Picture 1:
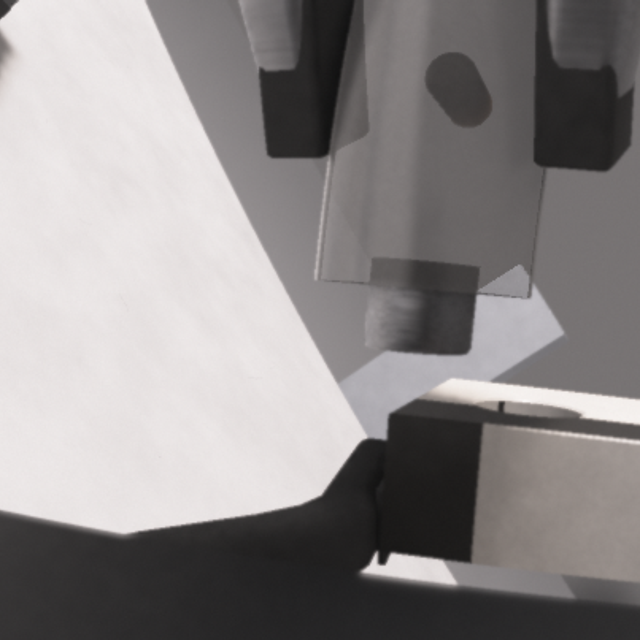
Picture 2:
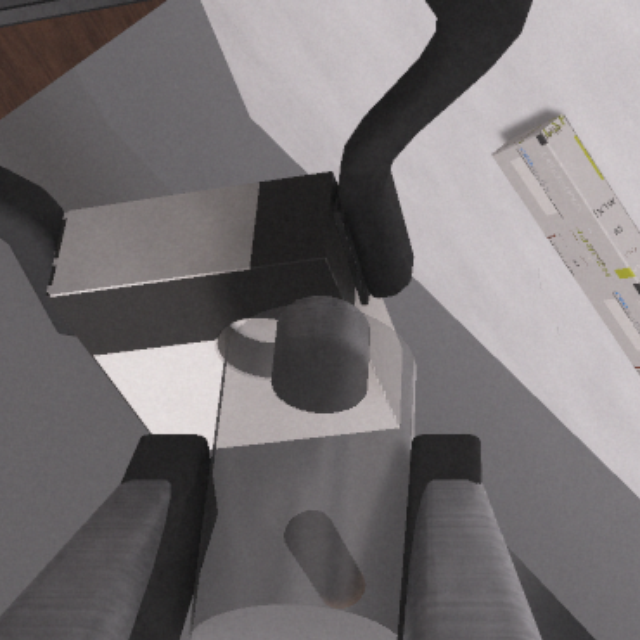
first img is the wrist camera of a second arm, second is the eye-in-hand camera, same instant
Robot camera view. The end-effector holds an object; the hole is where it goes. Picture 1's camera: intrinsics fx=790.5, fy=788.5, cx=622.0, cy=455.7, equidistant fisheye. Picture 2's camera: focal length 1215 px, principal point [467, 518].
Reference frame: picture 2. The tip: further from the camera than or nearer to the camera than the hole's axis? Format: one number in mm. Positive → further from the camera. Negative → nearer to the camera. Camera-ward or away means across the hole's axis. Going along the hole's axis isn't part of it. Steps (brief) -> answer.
Picture 2: tip at [324, 325], hole at [266, 350]
Picture 1: tip at [417, 349], hole at [529, 407]
Let g be the gap along the axis, d the offset away from picture 2's camera, and s the offset to the right in picture 2
s ≈ 7.7 mm
In picture 2 it looks -4.3 mm out along the axis: 0.79 g + 0.61 d - 0.02 s = -4.3
In picture 1 it looks 5.3 mm out along the axis: 0.99 g + 0.12 d + 0.06 s = 5.3
Solving: g = 6.8 mm, d = -15.6 mm
=> -15.6
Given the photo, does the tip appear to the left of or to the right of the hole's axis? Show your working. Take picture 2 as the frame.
Tip at [324, 325], hole at [266, 350]
Gap along the axis ≈ 6.8 mm
Pushed straight in, it lands at [327, 286]
Its miss has a component of 54.8 px to the right
Scale that way ≈ 7.14 px/mm
Offset = 54.8 / 7.14 = 7.7 mm
=> right
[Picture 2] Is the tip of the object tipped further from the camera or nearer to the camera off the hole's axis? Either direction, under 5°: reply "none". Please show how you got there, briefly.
Tip at [324, 325]
30 mm back along its center line: [309, 517]
If it were straight, that would be at [309, 519]
The difference has a component of 1.5 px nearer to the camera
At about 4.11 px/mm, that's 1.5 / 4.11 = 0.4 mm
Its back end leans asin(0.4 / 30) = 1° that way, so its tip points further from the camera
=> none
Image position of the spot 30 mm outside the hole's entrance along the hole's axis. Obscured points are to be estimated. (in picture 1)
[557, 176]
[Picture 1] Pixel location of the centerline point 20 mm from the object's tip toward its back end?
[436, 176]
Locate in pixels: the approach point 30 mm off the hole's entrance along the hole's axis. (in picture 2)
[247, 528]
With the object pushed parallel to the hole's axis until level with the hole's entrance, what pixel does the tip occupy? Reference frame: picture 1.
[411, 407]
